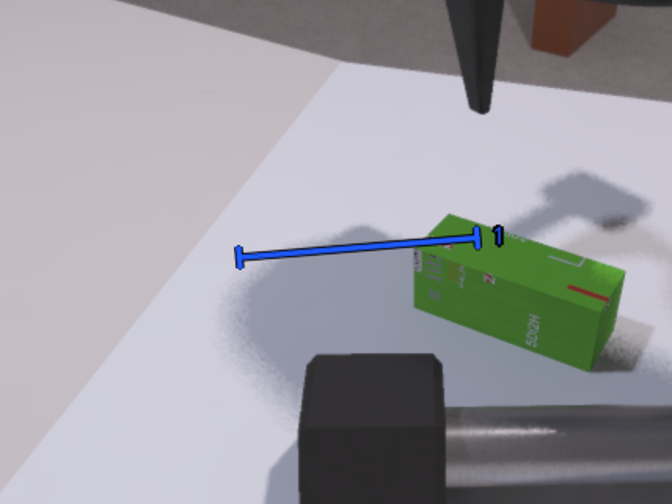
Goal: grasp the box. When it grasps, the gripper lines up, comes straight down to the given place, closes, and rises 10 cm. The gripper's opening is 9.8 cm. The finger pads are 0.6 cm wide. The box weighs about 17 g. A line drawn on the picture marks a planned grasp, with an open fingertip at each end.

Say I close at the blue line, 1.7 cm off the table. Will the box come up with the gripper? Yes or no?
No
